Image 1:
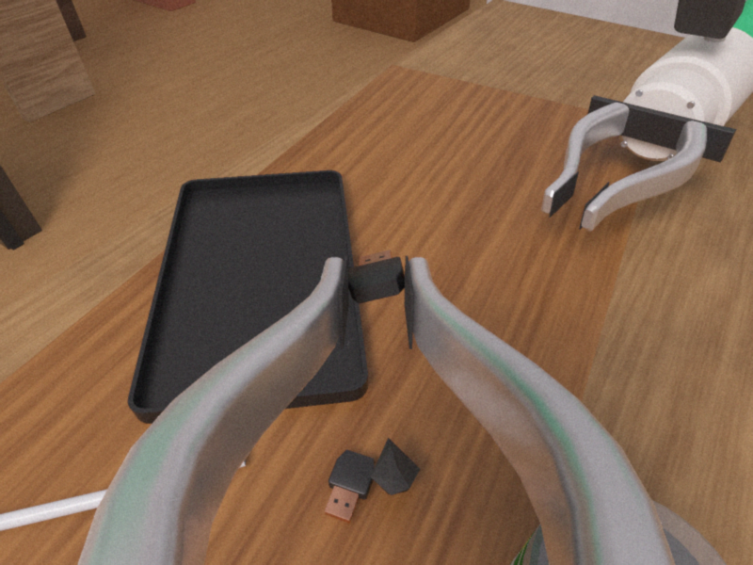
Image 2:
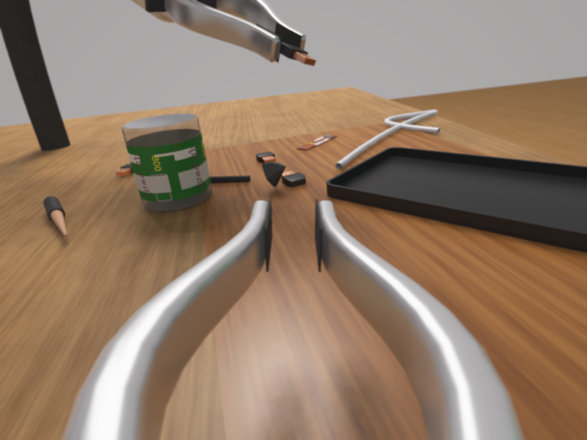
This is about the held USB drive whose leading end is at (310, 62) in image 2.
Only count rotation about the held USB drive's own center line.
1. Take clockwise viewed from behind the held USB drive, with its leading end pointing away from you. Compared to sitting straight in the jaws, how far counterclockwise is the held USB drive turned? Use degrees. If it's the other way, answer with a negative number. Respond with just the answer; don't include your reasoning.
14.5
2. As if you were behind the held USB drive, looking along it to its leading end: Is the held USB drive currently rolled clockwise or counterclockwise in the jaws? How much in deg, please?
14.5 degrees counterclockwise
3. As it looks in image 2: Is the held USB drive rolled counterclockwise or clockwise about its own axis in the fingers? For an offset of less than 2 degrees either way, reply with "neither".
clockwise
